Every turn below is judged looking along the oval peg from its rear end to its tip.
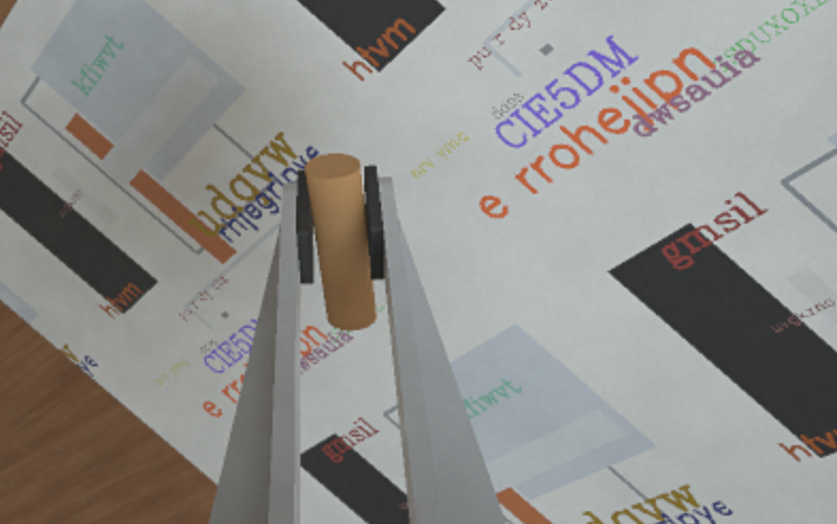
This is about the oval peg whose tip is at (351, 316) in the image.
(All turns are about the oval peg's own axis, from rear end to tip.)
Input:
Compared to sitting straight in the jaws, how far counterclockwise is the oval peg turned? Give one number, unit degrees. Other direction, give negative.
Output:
-6

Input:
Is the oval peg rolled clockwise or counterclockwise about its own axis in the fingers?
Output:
Clockwise
